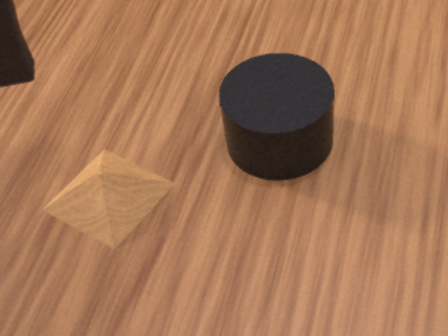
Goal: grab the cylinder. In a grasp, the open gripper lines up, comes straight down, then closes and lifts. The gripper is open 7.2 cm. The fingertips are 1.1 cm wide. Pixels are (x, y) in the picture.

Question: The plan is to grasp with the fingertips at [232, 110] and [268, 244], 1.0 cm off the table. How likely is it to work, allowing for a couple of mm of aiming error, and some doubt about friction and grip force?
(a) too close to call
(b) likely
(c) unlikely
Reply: c
